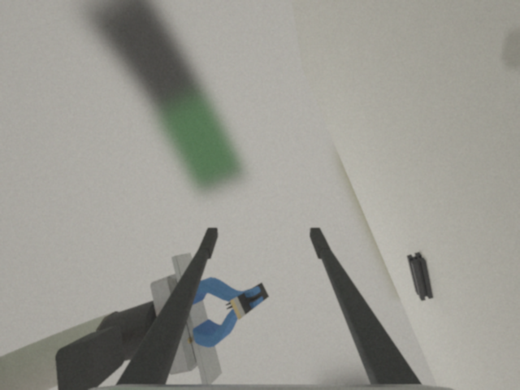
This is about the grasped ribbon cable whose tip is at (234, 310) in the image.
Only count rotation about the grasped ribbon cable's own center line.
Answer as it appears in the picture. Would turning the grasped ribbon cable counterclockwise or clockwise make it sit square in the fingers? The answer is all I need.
clockwise

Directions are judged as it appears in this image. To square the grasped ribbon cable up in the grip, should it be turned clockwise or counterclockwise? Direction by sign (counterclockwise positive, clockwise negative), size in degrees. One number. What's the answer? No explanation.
-10

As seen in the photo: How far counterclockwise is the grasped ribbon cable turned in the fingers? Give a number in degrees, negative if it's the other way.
10
